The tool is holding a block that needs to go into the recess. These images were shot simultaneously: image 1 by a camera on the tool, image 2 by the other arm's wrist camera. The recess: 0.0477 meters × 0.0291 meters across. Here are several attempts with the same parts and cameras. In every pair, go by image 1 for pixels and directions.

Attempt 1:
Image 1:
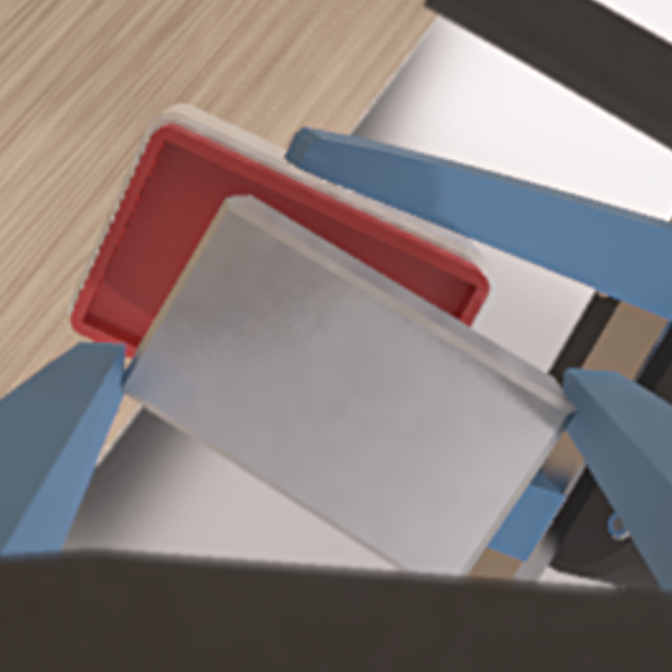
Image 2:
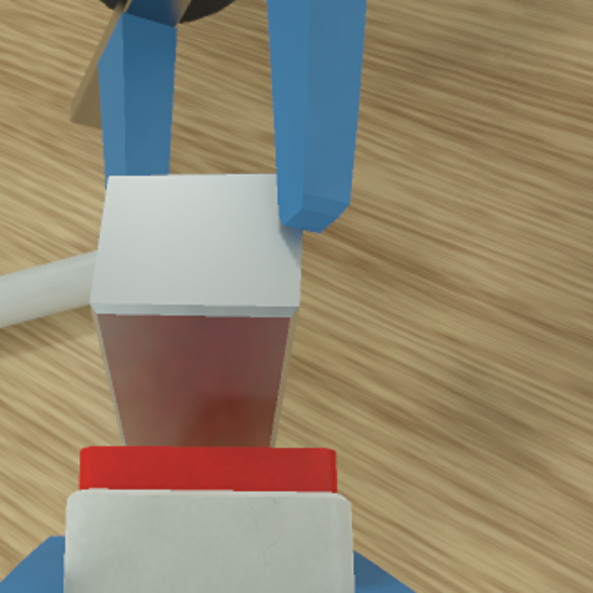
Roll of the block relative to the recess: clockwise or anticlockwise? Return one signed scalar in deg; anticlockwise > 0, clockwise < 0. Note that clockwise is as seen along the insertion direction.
-5
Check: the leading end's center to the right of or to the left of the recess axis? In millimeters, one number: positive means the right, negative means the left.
9
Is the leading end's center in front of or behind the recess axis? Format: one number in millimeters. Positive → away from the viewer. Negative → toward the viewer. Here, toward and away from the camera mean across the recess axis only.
6
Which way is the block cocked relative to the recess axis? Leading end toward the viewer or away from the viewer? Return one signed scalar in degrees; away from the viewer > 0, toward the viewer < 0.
8
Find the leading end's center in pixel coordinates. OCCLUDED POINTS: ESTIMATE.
(346, 367)
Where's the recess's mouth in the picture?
(275, 304)
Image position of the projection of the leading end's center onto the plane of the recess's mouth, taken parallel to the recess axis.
(342, 342)

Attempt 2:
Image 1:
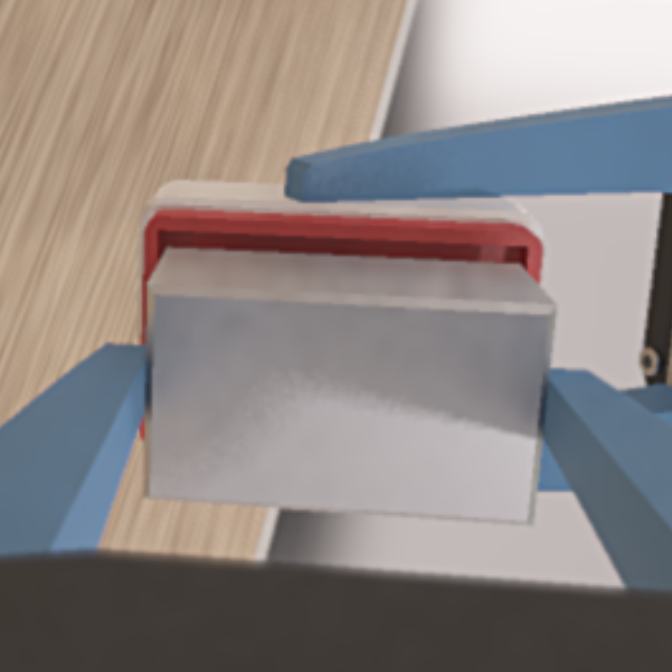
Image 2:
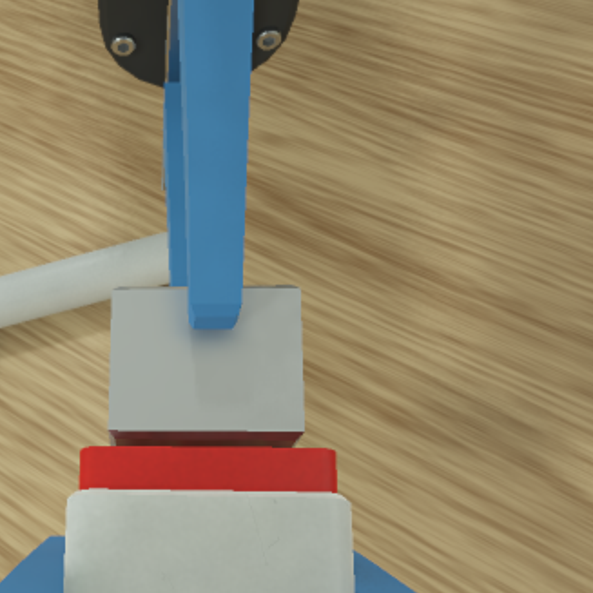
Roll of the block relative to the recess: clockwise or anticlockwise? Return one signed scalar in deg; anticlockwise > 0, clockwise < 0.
0
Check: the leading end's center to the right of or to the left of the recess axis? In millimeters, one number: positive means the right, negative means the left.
0
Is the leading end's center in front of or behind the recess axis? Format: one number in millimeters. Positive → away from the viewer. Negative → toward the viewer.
0
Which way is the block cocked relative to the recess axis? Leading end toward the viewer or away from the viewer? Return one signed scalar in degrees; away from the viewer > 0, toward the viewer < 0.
0
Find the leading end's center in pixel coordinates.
(334, 350)
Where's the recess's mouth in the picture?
(333, 345)
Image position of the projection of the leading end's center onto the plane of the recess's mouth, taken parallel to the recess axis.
(333, 345)

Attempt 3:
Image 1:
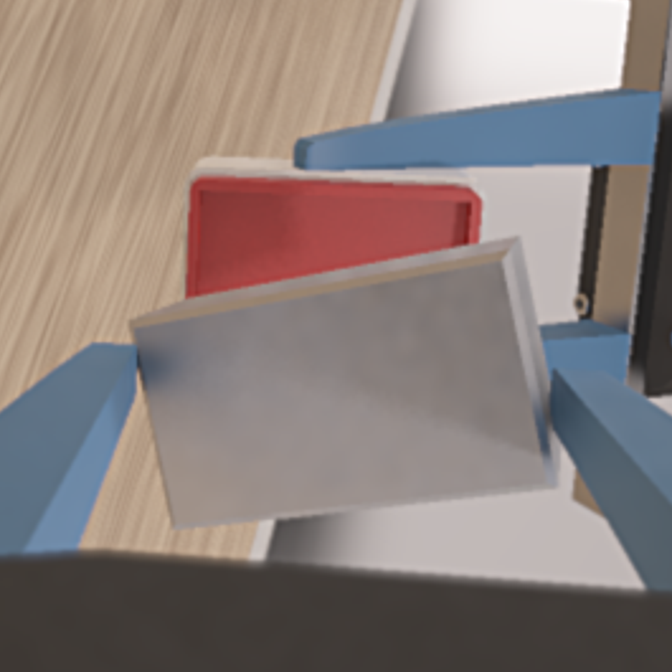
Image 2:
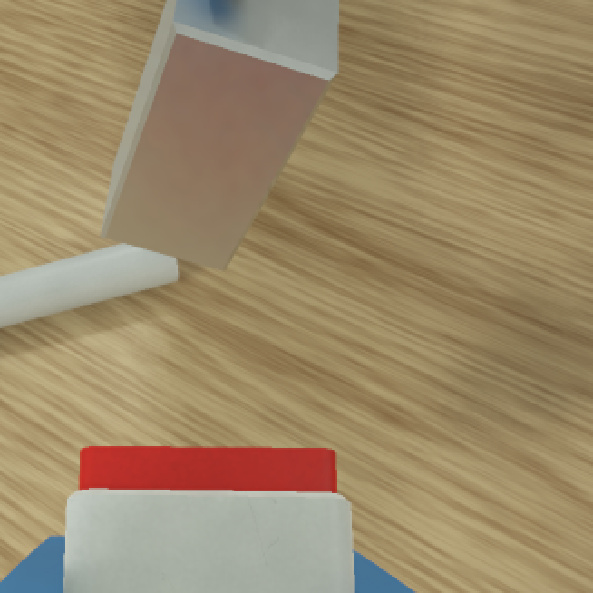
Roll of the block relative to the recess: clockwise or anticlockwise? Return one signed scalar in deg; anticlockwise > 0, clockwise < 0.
16
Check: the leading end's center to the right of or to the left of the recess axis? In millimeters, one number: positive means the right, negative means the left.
3
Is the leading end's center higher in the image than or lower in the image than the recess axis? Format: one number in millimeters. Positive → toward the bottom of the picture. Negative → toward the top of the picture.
-1
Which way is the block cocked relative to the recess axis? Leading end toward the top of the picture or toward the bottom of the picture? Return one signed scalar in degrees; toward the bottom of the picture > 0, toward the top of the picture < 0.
6
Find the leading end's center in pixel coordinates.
(364, 365)
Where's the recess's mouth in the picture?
(329, 276)
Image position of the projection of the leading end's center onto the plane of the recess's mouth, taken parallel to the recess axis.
(344, 271)

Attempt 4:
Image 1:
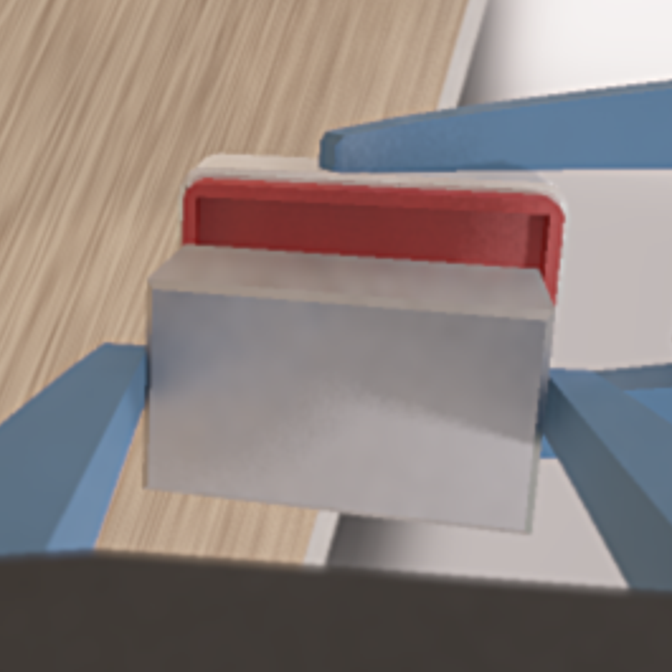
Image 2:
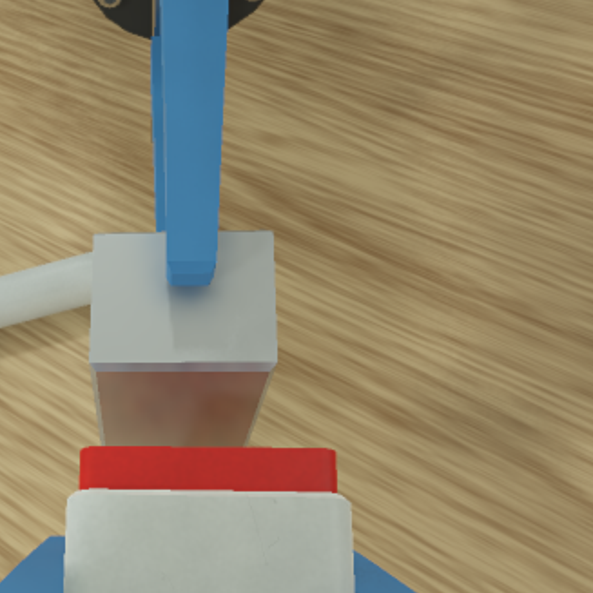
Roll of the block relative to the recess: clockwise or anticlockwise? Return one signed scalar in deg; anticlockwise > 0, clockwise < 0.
0
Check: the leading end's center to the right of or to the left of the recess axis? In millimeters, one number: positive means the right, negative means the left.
-2
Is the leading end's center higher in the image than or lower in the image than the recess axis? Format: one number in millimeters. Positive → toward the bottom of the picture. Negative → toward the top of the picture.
3
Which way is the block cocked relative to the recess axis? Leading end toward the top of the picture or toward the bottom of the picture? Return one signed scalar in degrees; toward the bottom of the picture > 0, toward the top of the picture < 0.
0
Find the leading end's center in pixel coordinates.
(349, 351)
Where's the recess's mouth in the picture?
(362, 308)
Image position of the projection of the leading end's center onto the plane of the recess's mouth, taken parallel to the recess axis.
(350, 328)

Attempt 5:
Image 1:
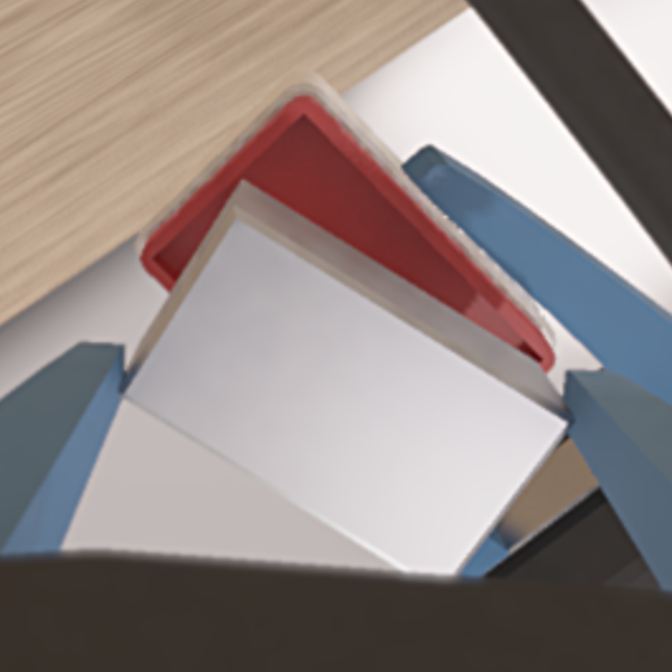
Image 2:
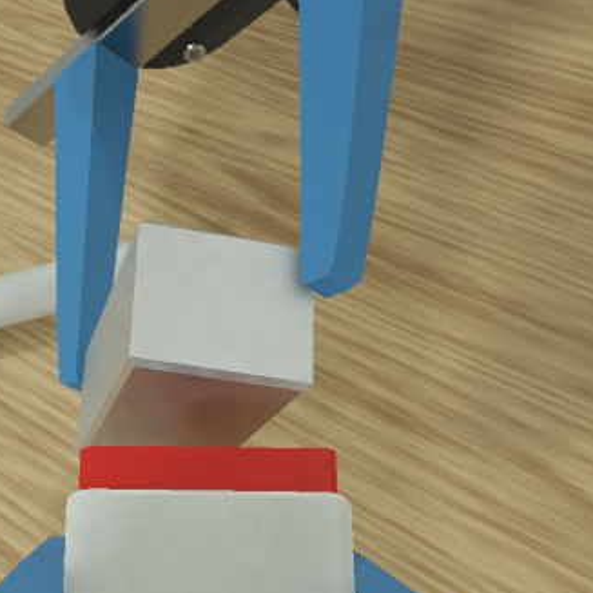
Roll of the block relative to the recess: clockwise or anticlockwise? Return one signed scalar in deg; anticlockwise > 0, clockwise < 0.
14
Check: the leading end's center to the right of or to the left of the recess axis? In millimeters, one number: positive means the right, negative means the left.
-2
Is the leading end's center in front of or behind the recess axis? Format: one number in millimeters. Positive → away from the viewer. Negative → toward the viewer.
2
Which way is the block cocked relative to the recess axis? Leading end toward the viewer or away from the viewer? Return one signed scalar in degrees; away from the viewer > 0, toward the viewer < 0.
4
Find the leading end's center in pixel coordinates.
(334, 350)
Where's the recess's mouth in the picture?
(346, 308)
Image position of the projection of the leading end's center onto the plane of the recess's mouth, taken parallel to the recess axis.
(331, 324)
